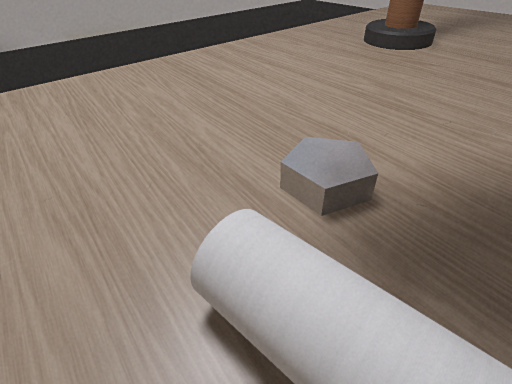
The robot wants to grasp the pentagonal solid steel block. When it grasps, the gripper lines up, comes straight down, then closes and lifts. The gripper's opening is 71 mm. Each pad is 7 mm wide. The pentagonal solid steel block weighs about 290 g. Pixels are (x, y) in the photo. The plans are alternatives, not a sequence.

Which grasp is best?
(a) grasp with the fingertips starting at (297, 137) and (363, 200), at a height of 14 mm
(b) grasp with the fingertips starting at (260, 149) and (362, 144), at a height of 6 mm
(a)

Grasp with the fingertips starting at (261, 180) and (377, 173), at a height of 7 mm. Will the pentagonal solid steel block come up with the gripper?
Yes

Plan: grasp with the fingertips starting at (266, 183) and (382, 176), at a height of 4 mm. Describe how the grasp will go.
It's held firmly, and lifts cleanly.

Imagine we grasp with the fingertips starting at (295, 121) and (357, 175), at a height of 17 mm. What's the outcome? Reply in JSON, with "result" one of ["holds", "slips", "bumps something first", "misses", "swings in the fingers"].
{"result": "bumps something first"}

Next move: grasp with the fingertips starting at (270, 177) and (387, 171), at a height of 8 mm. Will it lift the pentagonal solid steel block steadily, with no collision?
Yes.

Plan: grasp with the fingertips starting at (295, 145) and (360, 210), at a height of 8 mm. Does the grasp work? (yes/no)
yes

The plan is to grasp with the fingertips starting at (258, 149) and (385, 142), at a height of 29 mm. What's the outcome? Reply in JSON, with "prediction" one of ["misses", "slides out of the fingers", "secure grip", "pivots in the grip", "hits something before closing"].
{"prediction": "misses"}

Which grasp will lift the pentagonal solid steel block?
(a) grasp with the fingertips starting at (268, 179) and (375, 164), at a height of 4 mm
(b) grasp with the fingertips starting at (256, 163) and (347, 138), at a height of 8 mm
(a)
